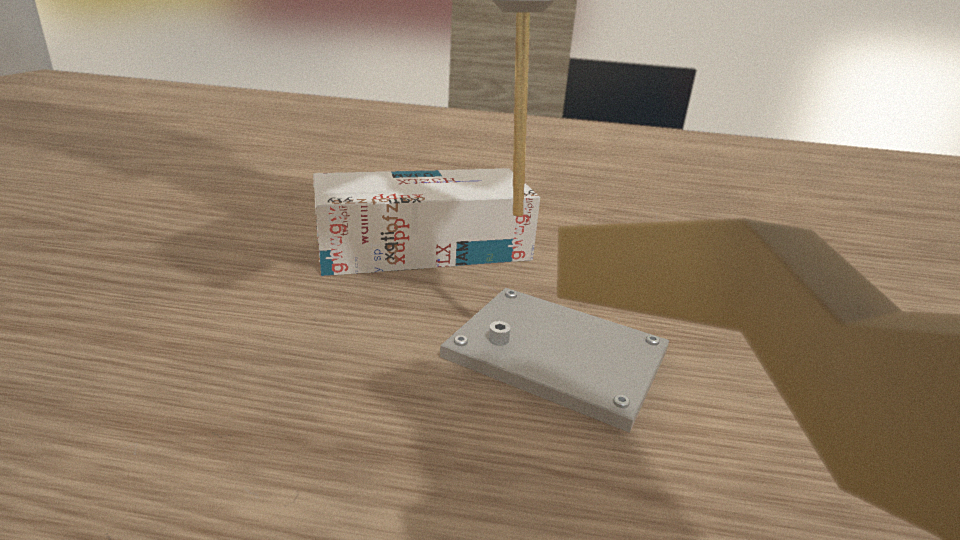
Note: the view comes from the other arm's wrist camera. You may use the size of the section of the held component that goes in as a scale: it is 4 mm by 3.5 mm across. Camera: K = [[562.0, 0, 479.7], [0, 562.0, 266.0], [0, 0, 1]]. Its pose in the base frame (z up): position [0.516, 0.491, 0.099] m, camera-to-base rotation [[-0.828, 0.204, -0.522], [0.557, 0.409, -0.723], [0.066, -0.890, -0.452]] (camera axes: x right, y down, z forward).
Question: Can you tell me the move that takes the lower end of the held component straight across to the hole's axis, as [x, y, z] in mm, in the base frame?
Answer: [2.5, -0.4, 0.0]
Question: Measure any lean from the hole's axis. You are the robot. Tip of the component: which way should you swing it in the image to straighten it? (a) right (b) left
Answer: b
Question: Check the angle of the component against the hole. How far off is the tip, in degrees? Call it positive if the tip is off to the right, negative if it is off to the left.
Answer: +4°
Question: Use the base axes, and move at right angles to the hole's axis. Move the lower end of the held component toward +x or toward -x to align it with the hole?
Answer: +x
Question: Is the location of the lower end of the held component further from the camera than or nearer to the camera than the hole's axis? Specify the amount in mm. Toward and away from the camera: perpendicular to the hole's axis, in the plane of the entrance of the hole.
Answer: 1.3 mm further
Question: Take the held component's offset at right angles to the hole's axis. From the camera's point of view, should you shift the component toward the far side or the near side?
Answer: The near side
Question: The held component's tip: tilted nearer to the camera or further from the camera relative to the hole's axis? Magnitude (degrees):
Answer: 1 degree nearer
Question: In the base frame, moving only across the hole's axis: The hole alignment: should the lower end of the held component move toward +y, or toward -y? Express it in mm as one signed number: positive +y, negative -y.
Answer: -0.4
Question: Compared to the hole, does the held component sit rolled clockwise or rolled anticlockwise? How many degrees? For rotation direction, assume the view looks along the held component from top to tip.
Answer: Hard to tell from this view: somewhere between 14 degrees clockwise and 25 degrees anticlockwise. I'd look again from closer, or from another side.
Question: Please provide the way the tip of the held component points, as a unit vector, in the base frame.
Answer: [-0.05, 0.05, -1.00]
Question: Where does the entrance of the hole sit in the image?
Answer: [500, 326]
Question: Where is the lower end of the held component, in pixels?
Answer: [517, 214]
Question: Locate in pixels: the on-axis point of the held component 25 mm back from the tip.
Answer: [519, 141]
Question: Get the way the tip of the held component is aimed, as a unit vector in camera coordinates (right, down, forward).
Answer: [0.00, 0.90, 0.44]
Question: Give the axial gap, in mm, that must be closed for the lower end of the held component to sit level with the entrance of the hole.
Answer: 44.6 mm
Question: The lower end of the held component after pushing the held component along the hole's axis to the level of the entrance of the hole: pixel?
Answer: [506, 325]
